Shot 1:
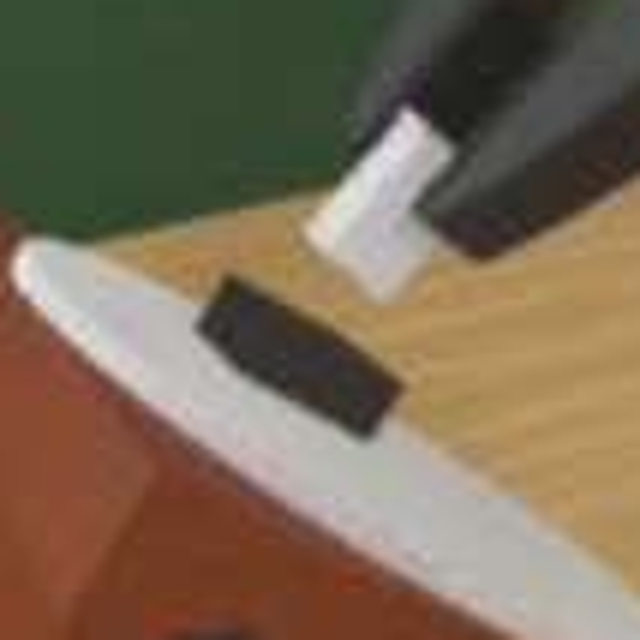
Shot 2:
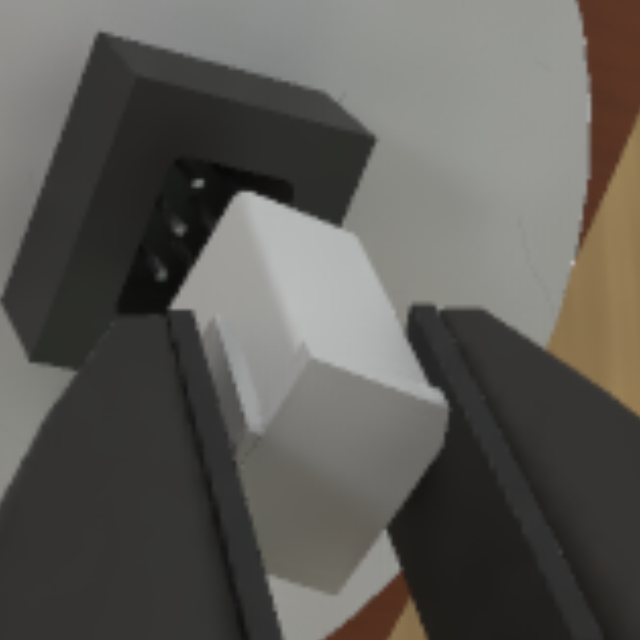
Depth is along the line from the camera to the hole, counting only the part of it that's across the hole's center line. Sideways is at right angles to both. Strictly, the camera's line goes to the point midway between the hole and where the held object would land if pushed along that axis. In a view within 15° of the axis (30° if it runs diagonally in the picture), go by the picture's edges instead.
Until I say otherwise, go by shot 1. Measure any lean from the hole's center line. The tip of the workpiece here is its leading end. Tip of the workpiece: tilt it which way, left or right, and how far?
9° to the right
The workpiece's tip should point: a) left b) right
b
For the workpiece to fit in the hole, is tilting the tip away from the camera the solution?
No
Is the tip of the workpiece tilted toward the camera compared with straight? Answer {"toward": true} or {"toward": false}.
{"toward": false}
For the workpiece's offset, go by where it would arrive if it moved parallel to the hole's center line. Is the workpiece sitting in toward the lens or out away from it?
in
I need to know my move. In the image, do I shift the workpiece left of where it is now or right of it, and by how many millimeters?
Right of it, 1.4 mm
